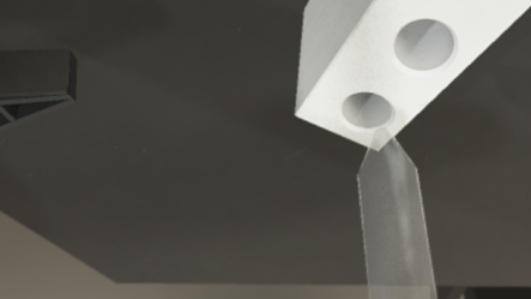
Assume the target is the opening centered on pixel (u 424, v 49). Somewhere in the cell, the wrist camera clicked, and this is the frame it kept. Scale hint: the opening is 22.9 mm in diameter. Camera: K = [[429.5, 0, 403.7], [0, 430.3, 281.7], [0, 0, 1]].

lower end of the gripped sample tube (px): x=382, y=132
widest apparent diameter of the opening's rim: 61 px
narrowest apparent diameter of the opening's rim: 51 px
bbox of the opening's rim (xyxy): [393, 22, 454, 74]
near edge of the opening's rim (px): x=425, y=22
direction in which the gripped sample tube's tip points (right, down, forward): [-0.12, -0.93, 0.35]
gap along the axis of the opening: 28 mm
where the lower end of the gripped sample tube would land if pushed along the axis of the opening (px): x=382, y=74
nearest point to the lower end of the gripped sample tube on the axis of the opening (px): x=426, y=109
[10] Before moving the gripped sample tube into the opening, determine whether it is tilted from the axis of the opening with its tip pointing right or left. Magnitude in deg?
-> 6.0 degrees left
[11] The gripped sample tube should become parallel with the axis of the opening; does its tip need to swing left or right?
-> right
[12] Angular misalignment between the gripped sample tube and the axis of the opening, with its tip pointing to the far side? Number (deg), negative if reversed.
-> +0.4
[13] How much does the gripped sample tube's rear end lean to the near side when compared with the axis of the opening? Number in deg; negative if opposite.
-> +0.4
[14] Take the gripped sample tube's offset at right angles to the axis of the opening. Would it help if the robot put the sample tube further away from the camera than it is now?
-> No
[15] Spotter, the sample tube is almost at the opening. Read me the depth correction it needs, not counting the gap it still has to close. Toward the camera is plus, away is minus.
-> +11 mm
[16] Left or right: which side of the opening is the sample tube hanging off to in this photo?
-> left
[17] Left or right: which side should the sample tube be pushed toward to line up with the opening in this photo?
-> right
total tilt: 6.0 degrees
